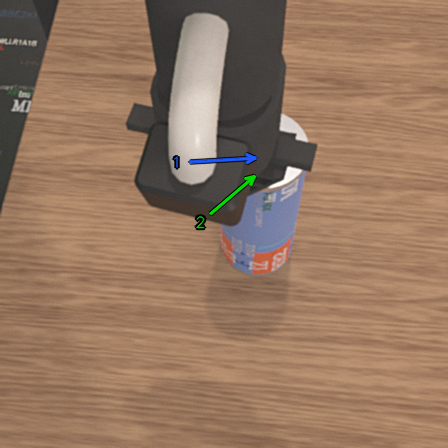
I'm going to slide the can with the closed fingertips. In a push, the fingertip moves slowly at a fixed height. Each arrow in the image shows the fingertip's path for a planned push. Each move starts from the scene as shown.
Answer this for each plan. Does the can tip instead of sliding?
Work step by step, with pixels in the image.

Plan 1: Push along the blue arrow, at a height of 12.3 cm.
Center of mass: [259, 202]
Path: [190, 162] to [254, 158]
The push is 12.3 cm up, and the edge of the base is 2.6 cm past the center of mass.
Tipping takes table friction over about 0.2, and most tables have more.
Answer: Yes

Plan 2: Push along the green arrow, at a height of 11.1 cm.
Center of mass: [259, 202]
Path: [210, 213] to [254, 176]
The push is 11.1 cm up, and the edge of the base is 2.6 cm past the center of mass.
Tipping takes table friction over about 0.2, and most tables have more.
Answer: Yes
